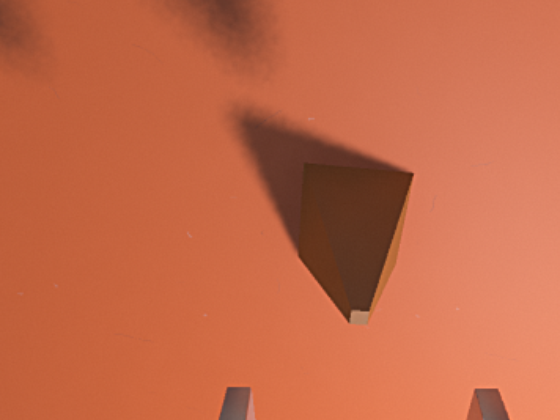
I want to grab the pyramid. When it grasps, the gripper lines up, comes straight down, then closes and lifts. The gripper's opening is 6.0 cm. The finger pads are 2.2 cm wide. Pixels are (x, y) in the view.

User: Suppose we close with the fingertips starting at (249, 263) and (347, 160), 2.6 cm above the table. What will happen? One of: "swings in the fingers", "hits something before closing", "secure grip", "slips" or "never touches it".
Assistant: slips
